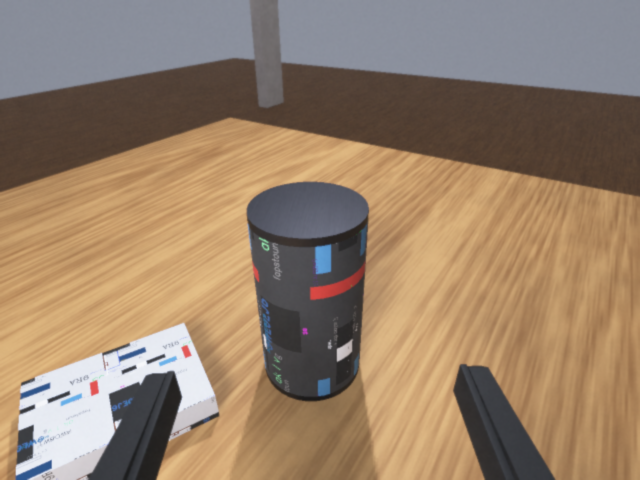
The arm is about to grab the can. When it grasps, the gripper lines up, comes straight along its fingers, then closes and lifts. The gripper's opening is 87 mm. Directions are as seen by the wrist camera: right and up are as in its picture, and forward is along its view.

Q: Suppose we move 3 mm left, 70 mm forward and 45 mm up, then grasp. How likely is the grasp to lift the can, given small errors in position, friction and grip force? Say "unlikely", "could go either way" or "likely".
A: unlikely

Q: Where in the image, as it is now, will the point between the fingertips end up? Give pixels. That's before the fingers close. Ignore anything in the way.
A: [312, 238]

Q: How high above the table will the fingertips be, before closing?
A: 118 mm

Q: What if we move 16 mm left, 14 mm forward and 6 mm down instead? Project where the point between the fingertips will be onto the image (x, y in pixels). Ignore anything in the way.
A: [272, 382]

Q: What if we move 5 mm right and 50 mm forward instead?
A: [330, 339]
